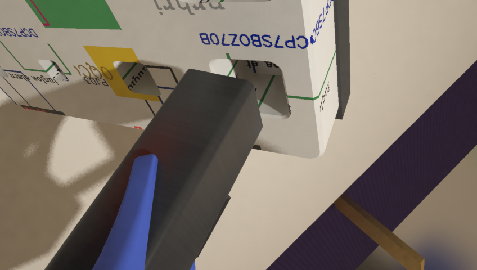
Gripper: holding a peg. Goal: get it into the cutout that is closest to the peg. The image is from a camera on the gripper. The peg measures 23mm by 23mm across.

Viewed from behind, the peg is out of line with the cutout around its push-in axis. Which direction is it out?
Clockwise
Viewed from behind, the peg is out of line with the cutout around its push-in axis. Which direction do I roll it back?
Counterclockwise
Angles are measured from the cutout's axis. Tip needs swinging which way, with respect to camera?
Away from the camera.
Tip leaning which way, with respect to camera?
Toward the camera.
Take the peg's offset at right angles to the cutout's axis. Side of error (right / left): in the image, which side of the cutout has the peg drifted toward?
Left
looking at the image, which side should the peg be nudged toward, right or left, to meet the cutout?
right
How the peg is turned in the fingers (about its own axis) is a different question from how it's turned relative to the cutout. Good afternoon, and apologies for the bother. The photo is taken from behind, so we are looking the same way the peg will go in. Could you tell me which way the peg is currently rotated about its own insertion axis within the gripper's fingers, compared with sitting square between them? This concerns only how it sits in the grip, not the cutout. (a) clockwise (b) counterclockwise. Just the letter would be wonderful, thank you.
a
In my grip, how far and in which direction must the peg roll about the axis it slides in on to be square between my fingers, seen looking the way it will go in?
5° counterclockwise
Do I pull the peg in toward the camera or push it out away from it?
Push it out away from the camera, 9.4 mm.
